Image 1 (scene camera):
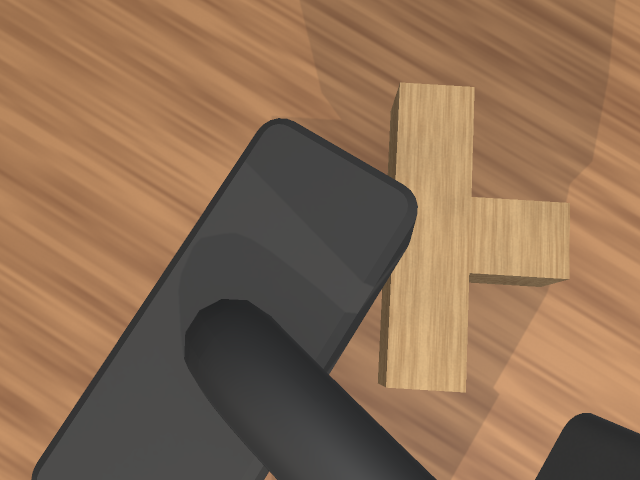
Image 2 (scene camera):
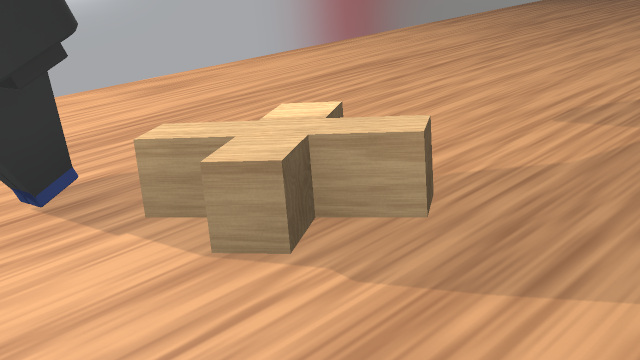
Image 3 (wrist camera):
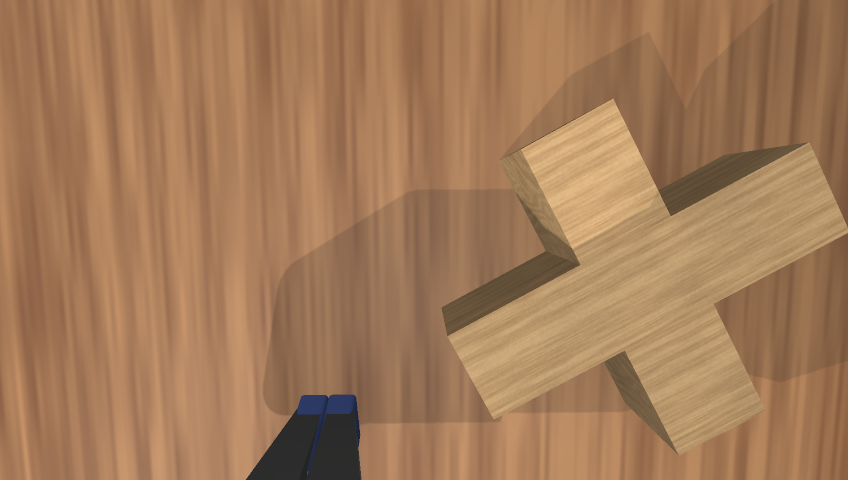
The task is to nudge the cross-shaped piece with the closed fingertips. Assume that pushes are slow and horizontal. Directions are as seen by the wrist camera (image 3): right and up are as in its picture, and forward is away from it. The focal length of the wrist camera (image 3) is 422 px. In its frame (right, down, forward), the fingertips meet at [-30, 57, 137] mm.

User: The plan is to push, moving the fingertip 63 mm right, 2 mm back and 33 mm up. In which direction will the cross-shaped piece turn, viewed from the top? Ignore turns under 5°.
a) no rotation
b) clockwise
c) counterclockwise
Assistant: a

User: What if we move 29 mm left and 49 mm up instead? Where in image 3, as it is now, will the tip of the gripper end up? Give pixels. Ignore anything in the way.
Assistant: [242, 264]
